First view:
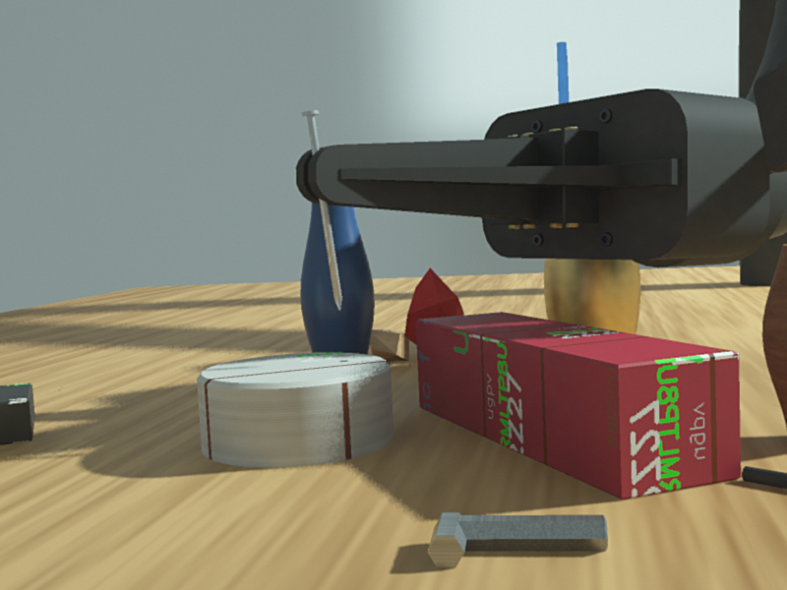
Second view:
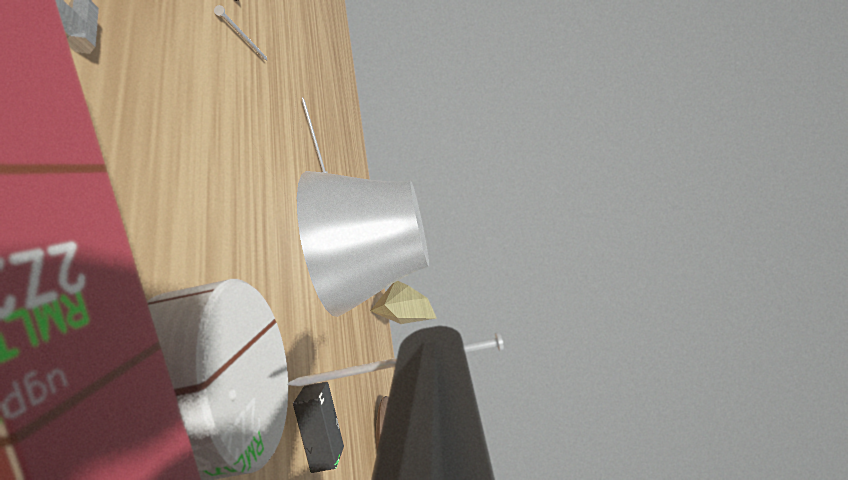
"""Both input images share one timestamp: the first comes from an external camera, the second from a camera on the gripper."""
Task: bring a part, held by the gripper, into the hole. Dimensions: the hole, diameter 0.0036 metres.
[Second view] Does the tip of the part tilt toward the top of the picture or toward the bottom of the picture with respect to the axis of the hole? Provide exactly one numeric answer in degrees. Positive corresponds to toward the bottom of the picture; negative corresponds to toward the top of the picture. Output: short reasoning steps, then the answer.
Tip at (287, 384)
50 mm back along its center line: (467, 348)
If it were straight, that would be at (468, 349)
The difference has a component of 1.6 px toward the top of the picture
At about 3.82 px/mm, that's 1.6 / 3.82 = 0.4 mm
Its rear end leans asin(0.4 / 50) = 0° that way
So: 0
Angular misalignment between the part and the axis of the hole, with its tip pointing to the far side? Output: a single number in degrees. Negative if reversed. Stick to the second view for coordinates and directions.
-6
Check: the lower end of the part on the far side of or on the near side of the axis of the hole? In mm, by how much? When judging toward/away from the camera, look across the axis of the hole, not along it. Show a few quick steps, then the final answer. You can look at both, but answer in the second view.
The second view: tip at (287, 384), hole at (232, 394)
The first view: tip at (339, 310), hole at (342, 361)
Let g be the gap along the axis, d the offset away from the second view's camera, and s the offset downward in the second view
s ≈ 0.0 mm
In the second view it looks 13.8 mm out along the axis: 0.89 g + 0.46 d = 13.8
In the first view it looks 0.0 mm across the axis (right is positive): -1.0 d + 0.08 s = 0.0
Solving: g = 15.5 mm, d = 0.0 mm
So: 0.0 mm
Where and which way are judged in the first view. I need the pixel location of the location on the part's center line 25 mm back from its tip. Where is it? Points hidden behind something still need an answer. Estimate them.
(327, 227)
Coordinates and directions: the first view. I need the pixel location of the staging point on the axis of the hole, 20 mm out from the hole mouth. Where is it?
(339, 295)
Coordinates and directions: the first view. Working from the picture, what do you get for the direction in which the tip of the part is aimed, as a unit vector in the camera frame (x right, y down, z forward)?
[0.14, 0.99, 0.09]
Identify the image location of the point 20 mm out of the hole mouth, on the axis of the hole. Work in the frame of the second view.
(302, 381)
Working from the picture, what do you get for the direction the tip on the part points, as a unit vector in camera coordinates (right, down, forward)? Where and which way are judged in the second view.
[-0.98, 0.19, -0.03]
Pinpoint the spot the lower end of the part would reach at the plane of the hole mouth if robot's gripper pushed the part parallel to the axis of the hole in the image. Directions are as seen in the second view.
(232, 394)
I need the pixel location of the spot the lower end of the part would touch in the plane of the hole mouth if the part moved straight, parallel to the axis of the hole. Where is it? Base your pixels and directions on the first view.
(342, 361)
